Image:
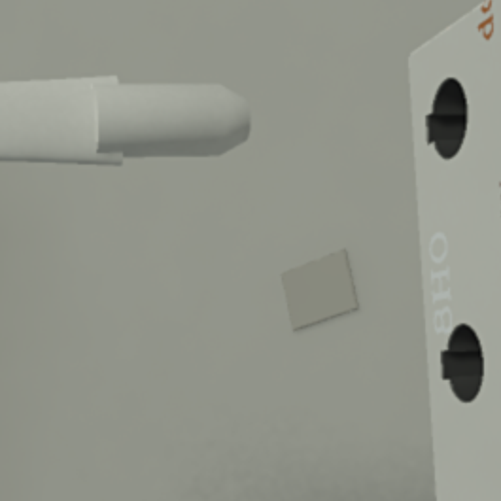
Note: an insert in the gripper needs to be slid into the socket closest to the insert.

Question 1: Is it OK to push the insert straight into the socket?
Yes. It's lined up and straight, so push it straight in.
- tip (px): (244, 120)
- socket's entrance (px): (448, 118)
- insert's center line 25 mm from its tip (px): (24, 121)
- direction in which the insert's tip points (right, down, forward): [0.97, -0.07, 0.24]
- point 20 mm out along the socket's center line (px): (289, 119)
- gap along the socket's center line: 0.0254 m
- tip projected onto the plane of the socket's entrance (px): (448, 118)
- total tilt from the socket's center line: 0°
